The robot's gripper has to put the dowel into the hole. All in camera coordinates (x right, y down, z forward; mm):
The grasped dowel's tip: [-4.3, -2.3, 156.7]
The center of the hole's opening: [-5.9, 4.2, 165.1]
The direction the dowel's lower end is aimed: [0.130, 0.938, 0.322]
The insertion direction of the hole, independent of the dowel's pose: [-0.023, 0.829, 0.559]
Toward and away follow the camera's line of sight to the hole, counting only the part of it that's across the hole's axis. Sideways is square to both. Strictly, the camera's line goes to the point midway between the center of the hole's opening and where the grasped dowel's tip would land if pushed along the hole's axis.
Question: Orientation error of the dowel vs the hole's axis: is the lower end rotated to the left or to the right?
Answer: Right
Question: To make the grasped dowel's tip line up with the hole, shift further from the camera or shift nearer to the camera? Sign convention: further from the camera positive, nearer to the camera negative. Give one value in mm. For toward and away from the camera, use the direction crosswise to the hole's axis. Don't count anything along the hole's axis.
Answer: 3
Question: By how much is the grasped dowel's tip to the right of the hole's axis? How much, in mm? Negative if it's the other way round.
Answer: 1
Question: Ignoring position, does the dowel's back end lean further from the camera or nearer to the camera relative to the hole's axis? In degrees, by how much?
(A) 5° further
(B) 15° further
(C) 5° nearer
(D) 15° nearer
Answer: B
